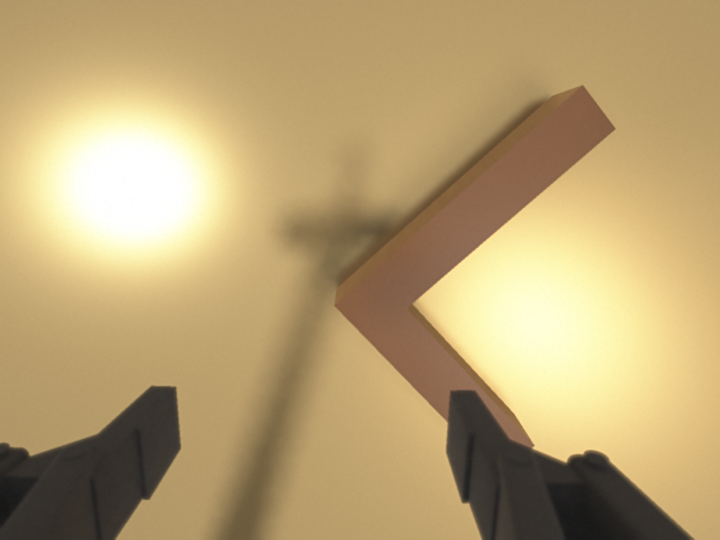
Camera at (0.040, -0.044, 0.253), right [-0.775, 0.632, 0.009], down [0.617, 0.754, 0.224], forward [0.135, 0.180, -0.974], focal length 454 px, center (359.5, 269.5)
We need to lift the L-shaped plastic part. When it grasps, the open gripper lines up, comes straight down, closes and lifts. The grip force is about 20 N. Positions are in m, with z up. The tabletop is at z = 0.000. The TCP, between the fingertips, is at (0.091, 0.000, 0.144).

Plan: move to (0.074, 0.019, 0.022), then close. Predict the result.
It's held firmly, and lifts cleanly.
